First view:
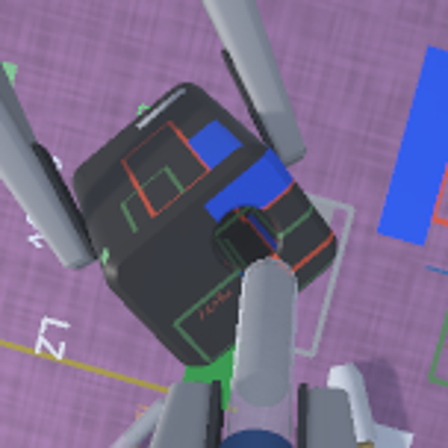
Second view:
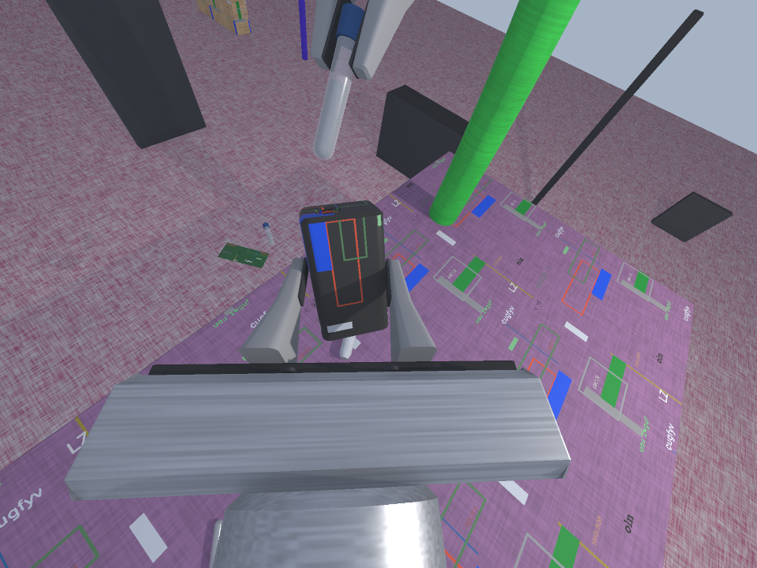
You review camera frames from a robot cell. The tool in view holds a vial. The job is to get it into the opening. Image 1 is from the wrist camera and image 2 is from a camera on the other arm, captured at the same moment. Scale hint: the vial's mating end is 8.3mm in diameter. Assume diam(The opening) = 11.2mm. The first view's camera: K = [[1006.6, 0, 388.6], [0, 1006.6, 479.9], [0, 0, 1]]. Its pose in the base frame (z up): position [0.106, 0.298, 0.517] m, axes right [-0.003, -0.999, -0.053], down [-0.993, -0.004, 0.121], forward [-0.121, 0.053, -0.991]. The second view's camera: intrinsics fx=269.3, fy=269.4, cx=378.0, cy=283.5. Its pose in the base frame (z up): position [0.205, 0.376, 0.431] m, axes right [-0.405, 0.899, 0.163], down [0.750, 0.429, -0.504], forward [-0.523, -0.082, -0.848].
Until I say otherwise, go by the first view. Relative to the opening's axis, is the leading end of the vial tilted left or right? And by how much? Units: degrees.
right, 17°
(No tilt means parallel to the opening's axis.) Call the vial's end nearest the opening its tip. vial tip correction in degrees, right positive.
-17
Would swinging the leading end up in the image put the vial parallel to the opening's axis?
no
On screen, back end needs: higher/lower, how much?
Higher, 16°
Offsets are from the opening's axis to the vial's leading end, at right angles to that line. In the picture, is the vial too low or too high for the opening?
It's too high in the picture.
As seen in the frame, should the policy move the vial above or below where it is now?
Below
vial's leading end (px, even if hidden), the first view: [271, 270]
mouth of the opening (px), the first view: [247, 239]
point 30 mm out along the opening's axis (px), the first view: [294, 298]
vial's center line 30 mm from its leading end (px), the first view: [261, 402]
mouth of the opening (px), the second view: [327, 210]
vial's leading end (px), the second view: [320, 159]
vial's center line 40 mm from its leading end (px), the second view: [349, 44]
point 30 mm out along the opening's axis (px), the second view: [316, 133]
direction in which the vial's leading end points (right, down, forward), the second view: [-0.32, 0.90, 0.30]
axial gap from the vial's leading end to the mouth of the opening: 20.8 mm
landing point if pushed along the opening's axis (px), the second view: [328, 211]
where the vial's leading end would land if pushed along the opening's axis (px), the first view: [241, 232]
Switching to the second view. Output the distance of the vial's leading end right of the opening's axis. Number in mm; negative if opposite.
+0.2
